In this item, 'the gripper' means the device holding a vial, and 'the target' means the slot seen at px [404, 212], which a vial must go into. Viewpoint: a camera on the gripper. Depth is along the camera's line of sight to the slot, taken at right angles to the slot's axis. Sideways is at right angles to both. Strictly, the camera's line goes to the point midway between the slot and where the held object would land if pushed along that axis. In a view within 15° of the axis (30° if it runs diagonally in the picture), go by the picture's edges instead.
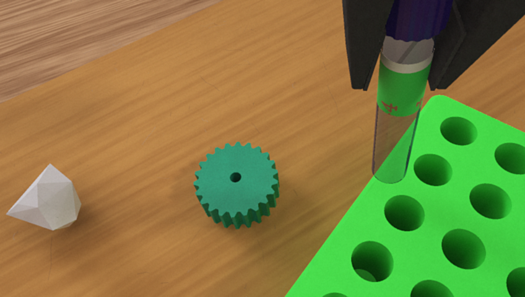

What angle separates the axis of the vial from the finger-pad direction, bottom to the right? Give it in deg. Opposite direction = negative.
+10
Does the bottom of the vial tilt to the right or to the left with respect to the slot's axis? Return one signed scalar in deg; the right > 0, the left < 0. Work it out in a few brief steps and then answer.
Bottom at (388, 170)
50 mm back along its center line: (402, 80)
If it were straight, that would be at (420, 81)
The difference has a component of 17.5 px to the left
At about 3.74 px/mm, that's 17.5 / 3.74 = 4.7 mm
Its rear end leans asin(4.7 / 50) = 5° that way, so its bottom points to the right
=> +5
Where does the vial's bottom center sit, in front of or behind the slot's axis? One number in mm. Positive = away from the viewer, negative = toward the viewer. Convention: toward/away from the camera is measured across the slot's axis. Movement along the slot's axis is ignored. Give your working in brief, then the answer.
Bottom at (388, 170), slot at (404, 212)
Gap along the axis ≈ 9.3 mm
Pushed straight in, it lands at (384, 181)
Its miss has a component of 21.3 px away from the viewer
Scale that way ≈ 2.25 px/mm
Offset = 21.3 / 2.25 = 9.5 mm
=> +9.5
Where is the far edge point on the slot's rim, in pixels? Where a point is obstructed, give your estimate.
(410, 196)
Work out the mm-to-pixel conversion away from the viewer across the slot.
2.3
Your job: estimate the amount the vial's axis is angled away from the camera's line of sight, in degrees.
31°
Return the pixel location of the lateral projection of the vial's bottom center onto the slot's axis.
(409, 202)
